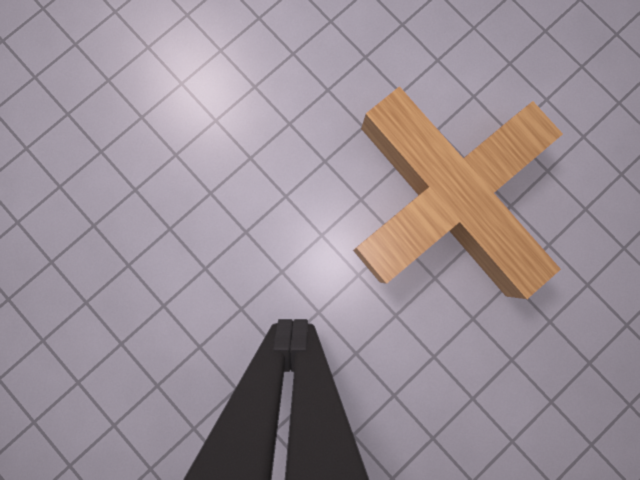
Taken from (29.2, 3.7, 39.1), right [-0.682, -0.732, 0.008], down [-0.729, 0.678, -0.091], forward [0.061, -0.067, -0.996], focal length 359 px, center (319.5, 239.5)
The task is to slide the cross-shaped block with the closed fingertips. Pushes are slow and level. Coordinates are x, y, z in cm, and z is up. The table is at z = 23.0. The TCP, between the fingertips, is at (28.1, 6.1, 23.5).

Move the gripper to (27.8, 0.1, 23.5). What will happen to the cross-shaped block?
It slides along with almost no turn.

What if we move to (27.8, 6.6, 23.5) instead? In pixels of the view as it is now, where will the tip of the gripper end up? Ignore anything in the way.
(289, 343)

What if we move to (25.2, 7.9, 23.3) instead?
(308, 409)
